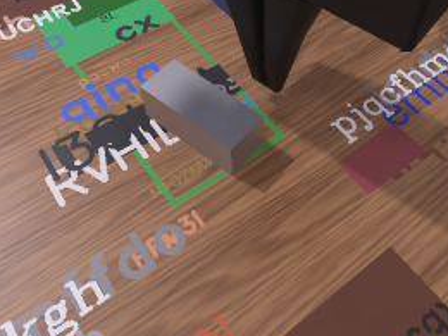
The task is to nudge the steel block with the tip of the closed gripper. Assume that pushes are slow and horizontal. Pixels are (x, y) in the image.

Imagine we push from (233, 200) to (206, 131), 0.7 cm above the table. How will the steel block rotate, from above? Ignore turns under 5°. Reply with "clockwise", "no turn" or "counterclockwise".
counterclockwise
